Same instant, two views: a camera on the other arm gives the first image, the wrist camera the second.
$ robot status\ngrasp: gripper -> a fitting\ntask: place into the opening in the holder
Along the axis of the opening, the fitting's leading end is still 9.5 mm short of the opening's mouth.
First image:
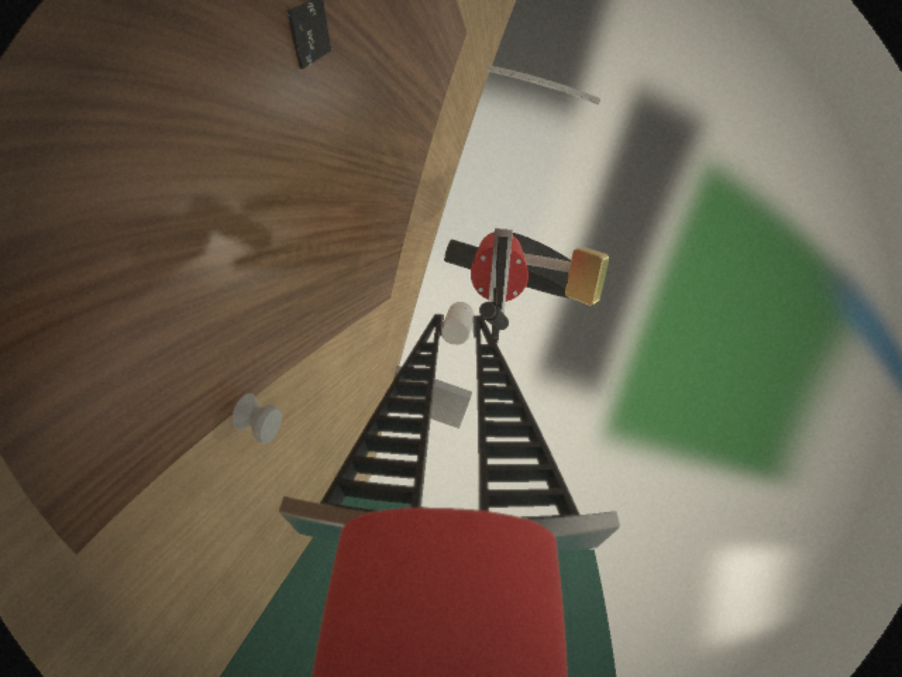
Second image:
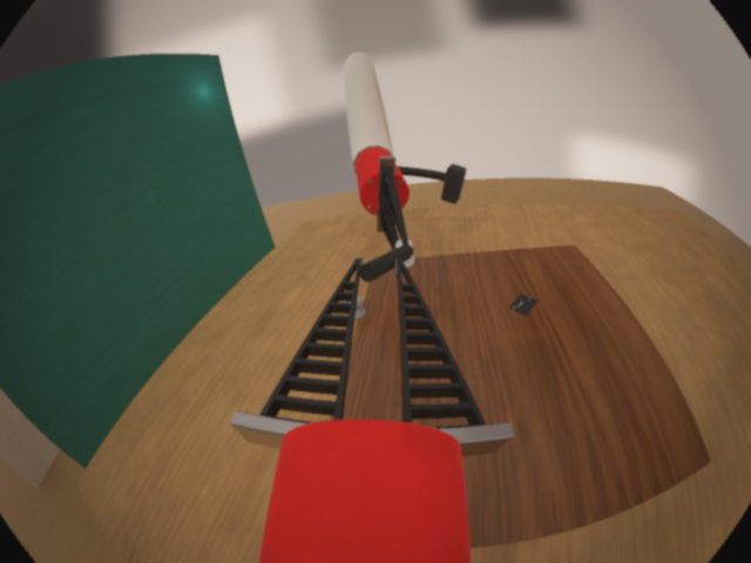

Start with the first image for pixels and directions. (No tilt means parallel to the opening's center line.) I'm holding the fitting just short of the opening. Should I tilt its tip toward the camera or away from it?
Away from the camera.
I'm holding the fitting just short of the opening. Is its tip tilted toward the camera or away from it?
Toward the camera.
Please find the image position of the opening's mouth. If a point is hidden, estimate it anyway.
[461, 313]
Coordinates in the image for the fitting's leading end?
[486, 309]
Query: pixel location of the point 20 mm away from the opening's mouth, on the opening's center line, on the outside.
[464, 301]
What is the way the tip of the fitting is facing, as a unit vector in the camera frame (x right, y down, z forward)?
[-0.31, -0.09, -0.95]
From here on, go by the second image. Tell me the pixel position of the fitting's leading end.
[408, 250]
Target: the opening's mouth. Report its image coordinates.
[405, 259]
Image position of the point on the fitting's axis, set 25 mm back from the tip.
[392, 259]
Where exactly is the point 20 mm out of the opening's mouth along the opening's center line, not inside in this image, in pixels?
[407, 273]
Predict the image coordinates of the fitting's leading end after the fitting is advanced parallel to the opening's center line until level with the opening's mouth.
[407, 244]
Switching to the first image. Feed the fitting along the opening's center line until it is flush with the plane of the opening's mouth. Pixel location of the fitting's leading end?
[486, 315]
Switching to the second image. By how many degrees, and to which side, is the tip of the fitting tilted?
27° to the right
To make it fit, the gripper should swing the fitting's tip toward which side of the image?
Left
